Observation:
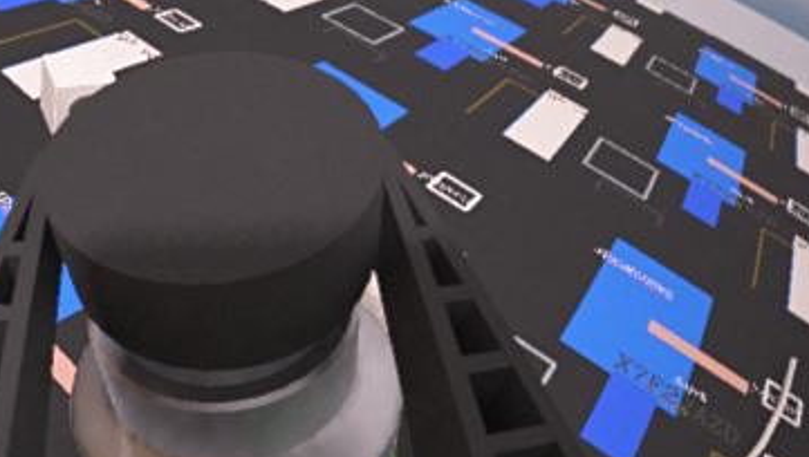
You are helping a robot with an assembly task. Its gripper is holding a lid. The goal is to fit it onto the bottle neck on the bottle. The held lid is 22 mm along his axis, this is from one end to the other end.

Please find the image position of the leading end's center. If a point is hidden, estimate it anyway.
[222, 241]

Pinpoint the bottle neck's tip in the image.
[221, 294]

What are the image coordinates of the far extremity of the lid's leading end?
[208, 143]

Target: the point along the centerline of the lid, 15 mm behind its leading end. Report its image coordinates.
[214, 178]

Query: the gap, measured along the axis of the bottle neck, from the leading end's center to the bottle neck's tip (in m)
0.009

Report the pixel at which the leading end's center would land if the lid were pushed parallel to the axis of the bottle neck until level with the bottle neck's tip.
[227, 278]

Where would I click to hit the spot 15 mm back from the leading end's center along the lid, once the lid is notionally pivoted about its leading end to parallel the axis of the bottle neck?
[213, 173]

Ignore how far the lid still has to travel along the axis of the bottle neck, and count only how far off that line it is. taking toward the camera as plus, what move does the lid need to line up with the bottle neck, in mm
+4 mm

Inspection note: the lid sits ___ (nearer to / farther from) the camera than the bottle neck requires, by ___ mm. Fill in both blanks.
Farther from, 4 mm

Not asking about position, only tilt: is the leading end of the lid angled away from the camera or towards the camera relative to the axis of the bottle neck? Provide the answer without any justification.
away

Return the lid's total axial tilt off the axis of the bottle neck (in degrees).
5.2
